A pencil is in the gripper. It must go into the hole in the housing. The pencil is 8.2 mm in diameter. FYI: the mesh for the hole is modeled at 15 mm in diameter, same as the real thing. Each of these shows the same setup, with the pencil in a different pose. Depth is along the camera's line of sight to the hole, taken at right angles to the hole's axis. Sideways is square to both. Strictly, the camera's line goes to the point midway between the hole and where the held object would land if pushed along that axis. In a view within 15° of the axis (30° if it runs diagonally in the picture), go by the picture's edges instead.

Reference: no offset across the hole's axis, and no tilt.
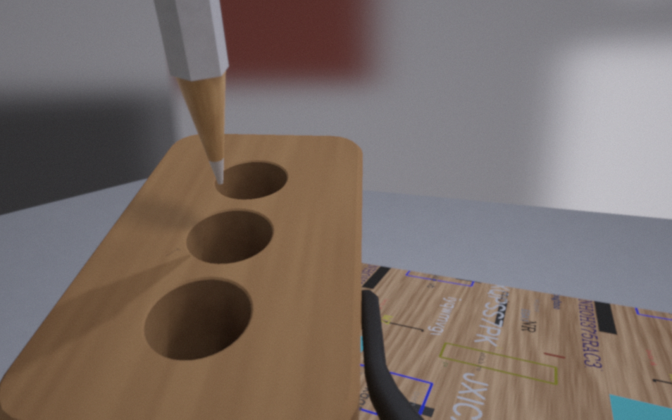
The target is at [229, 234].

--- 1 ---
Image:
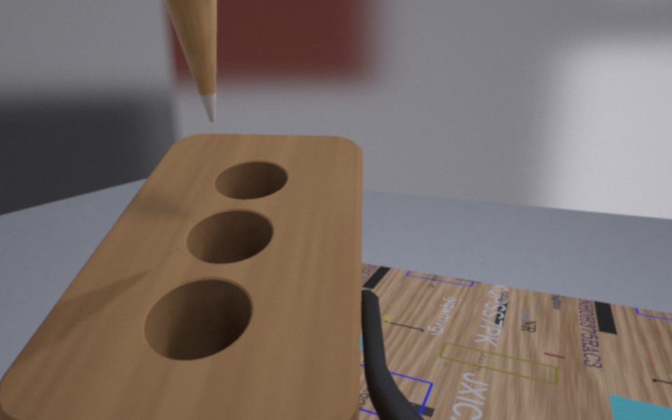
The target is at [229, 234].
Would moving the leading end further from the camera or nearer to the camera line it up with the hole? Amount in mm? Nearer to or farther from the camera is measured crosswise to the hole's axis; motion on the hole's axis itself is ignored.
1.7 mm nearer
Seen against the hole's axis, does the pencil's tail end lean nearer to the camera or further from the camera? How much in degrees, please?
0 degrees
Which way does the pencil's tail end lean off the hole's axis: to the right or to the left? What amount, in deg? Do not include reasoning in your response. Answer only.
0 degrees
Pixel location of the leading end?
[212, 121]
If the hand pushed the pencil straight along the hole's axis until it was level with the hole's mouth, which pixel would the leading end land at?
[231, 227]
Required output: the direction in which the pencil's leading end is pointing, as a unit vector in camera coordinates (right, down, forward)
[0.00, 0.81, 0.58]

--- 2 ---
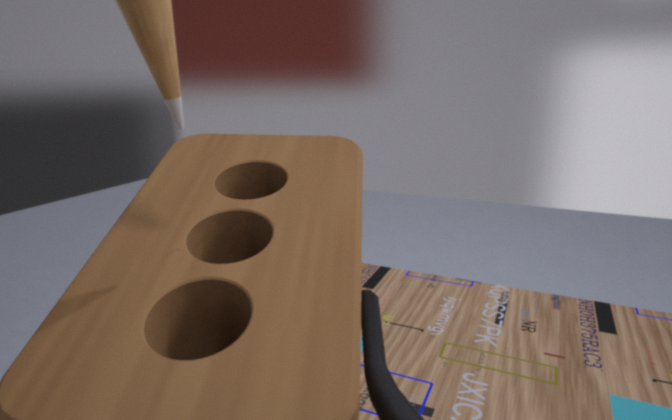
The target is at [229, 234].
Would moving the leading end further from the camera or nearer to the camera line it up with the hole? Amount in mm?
0.1 mm further
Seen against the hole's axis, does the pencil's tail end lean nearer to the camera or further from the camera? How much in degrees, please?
6 degrees further
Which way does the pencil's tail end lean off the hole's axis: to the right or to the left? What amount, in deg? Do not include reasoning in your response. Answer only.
4 degrees left
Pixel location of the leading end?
[181, 128]
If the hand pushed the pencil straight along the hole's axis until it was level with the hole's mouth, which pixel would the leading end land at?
[205, 239]
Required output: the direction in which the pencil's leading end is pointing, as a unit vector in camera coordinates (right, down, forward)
[0.10, 0.85, 0.51]

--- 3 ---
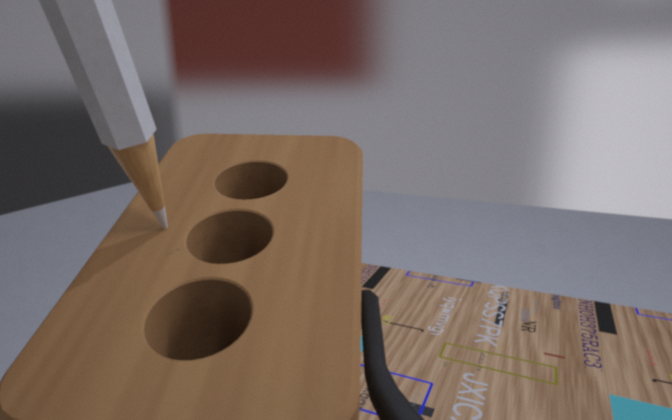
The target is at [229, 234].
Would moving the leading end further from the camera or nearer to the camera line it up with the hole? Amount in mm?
5.9 mm nearer
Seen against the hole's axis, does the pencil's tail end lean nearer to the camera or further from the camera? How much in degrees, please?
1 degree nearer
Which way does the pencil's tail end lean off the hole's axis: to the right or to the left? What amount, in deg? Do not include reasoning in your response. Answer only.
4 degrees left
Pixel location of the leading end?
[165, 227]
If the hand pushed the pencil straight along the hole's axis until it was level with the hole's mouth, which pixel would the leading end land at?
[165, 228]
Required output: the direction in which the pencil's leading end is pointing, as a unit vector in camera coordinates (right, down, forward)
[0.07, 0.78, 0.62]

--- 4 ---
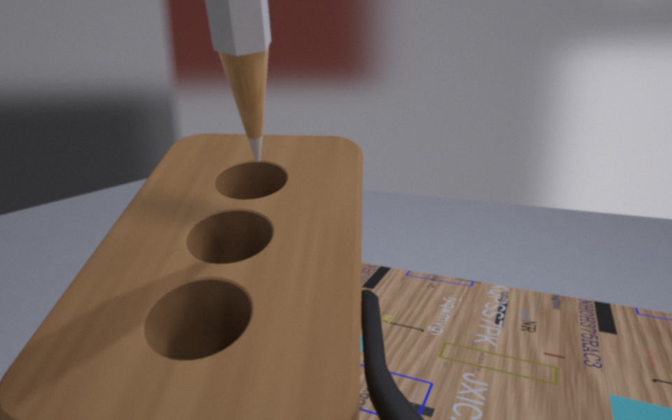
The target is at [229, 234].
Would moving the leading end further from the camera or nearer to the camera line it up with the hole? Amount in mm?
0.0 mm
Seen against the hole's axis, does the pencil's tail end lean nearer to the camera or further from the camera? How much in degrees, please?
3 degrees nearer
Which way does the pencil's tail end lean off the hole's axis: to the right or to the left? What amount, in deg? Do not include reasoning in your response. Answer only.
1 degree left
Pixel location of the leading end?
[257, 160]
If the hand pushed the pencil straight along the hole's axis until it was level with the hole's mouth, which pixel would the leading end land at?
[266, 228]
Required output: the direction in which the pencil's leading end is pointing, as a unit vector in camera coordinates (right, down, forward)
[0.00, 0.78, 0.62]

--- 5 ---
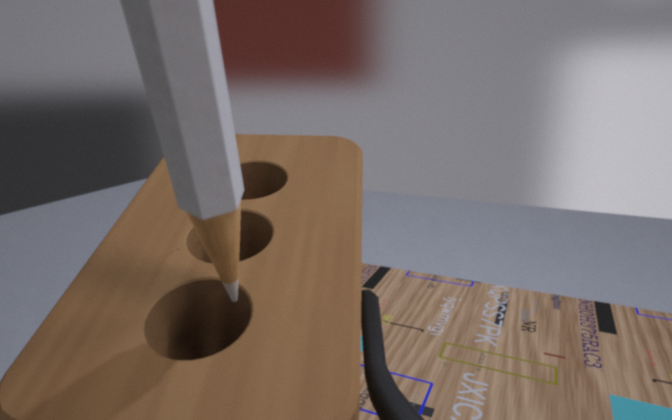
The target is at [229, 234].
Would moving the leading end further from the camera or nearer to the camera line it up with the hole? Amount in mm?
16.4 mm further
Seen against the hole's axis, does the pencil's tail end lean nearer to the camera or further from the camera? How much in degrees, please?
2 degrees nearer
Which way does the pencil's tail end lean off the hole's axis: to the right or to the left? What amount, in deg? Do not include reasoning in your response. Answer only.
1 degree left
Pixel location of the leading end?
[234, 299]
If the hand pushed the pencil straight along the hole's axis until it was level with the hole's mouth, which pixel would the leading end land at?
[235, 301]
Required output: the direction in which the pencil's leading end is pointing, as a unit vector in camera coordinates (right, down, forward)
[0.01, 0.79, 0.61]

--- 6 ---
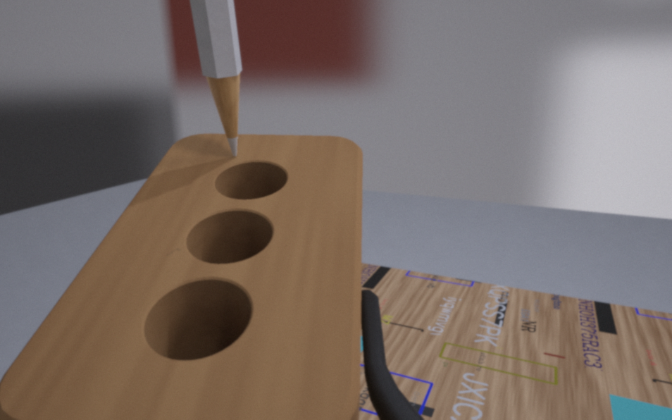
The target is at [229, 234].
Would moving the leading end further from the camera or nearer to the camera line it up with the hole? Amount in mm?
27.9 mm nearer
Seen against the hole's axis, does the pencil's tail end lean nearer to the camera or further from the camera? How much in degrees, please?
4 degrees further
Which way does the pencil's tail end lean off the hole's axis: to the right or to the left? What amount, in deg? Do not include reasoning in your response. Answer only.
0 degrees
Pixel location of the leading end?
[234, 155]
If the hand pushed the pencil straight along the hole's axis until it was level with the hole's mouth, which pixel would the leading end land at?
[235, 156]
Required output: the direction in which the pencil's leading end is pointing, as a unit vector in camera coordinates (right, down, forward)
[0.02, 0.85, 0.53]

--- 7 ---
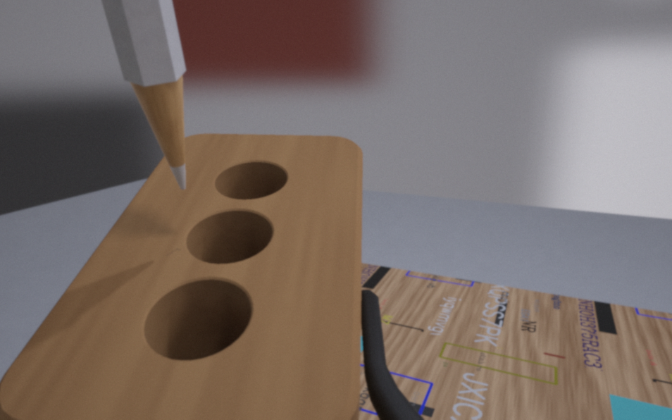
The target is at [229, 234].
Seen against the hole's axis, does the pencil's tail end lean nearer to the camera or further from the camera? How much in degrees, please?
1 degree nearer
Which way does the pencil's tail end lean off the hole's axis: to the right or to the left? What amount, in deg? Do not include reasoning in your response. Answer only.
0 degrees
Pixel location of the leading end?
[183, 188]
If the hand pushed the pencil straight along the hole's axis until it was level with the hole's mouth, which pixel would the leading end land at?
[195, 239]
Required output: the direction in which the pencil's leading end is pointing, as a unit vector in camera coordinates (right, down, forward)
[0.00, 0.81, 0.59]
